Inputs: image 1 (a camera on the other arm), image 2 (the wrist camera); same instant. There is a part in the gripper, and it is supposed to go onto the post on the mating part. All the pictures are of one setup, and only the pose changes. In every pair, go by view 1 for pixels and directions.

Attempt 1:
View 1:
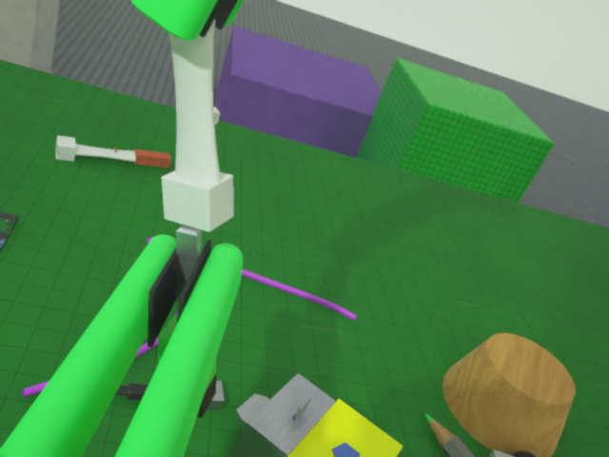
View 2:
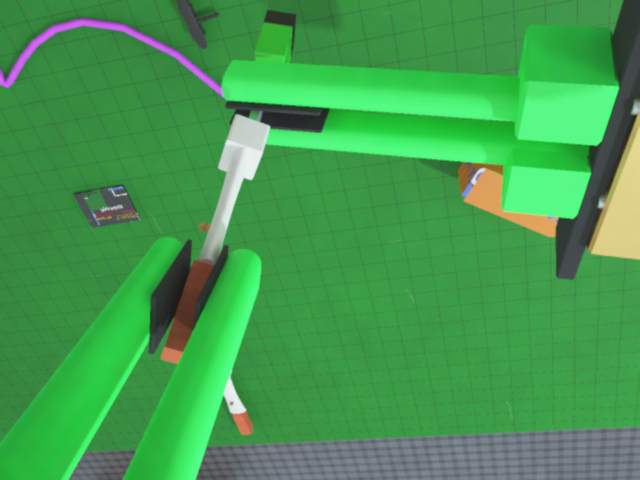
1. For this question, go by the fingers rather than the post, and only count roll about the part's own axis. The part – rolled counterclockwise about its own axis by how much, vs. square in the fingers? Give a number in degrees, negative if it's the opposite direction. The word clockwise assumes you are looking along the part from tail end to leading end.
-14

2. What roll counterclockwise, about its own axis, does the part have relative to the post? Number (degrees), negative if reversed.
-14
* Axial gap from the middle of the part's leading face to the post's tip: 4 mm

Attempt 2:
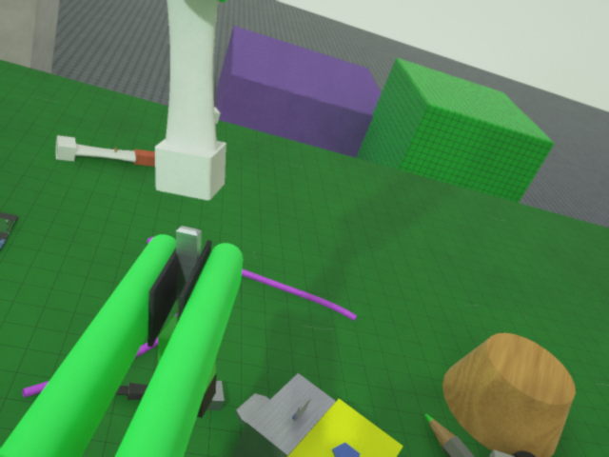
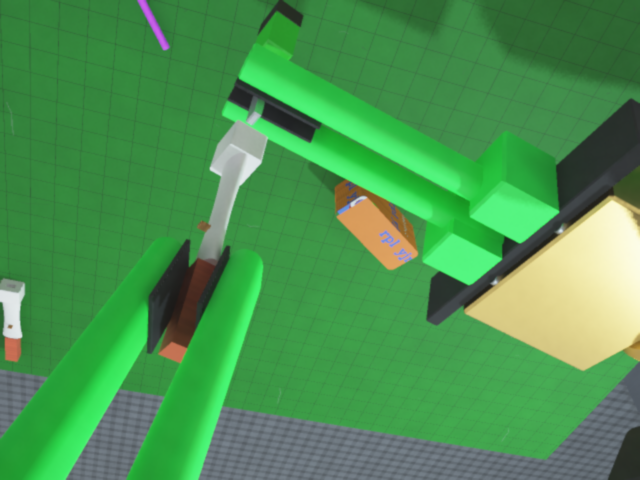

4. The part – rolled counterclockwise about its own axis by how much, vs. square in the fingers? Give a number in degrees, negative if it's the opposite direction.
-29

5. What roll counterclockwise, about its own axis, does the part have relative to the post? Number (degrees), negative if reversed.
1
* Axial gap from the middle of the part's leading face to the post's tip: 11 mm
